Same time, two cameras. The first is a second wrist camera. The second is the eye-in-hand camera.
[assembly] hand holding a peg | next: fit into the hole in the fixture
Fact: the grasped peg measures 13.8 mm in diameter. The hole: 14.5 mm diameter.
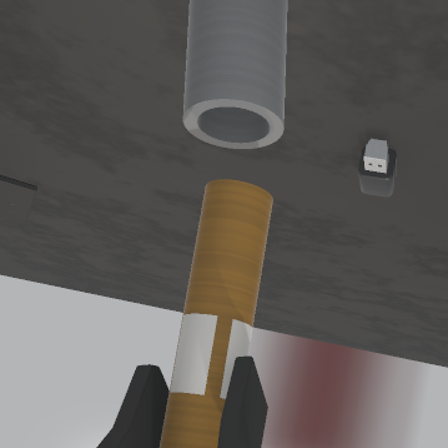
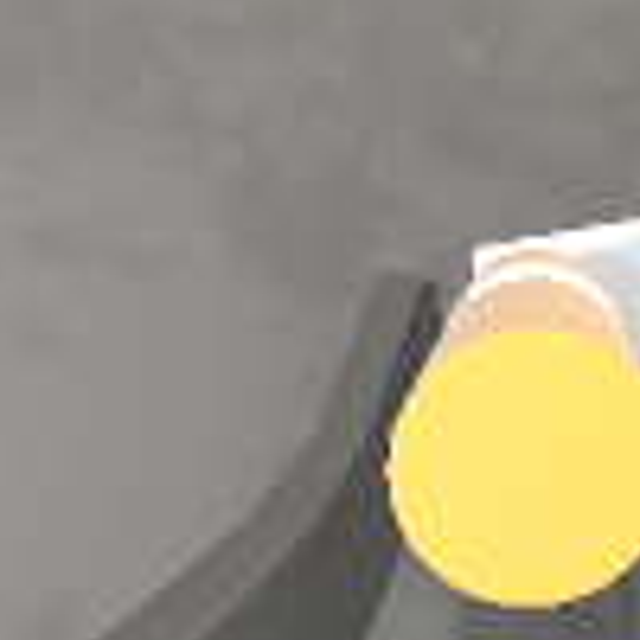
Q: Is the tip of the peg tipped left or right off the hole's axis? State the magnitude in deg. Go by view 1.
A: 7° right

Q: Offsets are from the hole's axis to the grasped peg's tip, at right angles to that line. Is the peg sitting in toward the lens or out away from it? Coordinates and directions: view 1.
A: out

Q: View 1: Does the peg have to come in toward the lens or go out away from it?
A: in

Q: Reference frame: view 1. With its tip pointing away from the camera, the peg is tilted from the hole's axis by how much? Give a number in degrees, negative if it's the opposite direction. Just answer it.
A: -2

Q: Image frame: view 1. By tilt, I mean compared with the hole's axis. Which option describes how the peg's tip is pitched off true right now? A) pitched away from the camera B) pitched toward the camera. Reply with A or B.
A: B
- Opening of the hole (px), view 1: (233, 125)
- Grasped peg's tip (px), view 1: (239, 194)
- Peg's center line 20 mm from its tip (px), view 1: (223, 288)
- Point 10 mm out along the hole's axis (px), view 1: (232, 172)
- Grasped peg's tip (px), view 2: (535, 322)
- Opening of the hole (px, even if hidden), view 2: (548, 365)
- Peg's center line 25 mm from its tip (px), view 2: (535, 348)
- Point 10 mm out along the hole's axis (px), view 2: (536, 375)
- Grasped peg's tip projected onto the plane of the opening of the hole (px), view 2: (550, 314)
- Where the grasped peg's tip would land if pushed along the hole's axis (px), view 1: (241, 138)

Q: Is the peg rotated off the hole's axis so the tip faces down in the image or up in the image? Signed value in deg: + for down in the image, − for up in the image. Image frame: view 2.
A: -1

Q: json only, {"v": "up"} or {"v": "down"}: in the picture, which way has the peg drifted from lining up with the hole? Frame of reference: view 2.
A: {"v": "up"}
